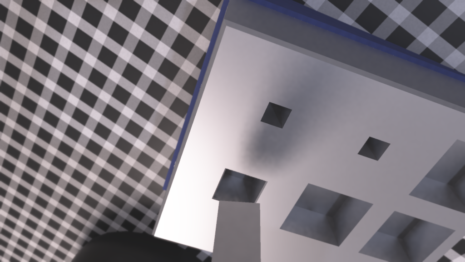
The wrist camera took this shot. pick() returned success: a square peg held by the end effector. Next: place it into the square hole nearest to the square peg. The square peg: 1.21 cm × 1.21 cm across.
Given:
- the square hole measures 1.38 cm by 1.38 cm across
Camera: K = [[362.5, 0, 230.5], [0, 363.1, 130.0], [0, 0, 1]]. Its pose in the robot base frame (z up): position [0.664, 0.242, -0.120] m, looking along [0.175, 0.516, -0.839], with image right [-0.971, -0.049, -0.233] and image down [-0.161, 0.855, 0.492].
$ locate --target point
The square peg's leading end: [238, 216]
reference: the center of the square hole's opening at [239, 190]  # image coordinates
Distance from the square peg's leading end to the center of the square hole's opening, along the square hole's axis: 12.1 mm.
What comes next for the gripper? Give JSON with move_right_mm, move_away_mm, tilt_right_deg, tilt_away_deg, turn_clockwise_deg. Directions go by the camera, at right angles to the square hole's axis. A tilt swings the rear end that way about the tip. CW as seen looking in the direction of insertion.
{"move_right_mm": -0.5, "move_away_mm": 0.4, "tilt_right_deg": -1, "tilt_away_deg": 2, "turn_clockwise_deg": 17}
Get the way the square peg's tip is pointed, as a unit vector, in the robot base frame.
[0.18, -0.01, -0.98]
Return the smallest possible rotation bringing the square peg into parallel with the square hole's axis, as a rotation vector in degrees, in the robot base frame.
[-2, 1, 0]
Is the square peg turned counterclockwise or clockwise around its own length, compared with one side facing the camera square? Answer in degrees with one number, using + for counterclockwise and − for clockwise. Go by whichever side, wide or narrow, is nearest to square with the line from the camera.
0
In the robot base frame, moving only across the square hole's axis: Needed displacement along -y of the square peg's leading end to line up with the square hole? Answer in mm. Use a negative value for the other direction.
-0.4
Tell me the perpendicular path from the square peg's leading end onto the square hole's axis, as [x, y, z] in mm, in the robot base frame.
[0.5, 0.4, 0.1]
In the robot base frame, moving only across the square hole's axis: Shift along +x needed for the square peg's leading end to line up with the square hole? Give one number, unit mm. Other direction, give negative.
0.5
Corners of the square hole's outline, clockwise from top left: [226, 169], [266, 182], [251, 209], [213, 198]
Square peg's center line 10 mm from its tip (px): [237, 242]
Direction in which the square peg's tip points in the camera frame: [0.06, -0.52, 0.85]
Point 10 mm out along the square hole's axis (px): [237, 212]
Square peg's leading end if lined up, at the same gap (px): [236, 217]
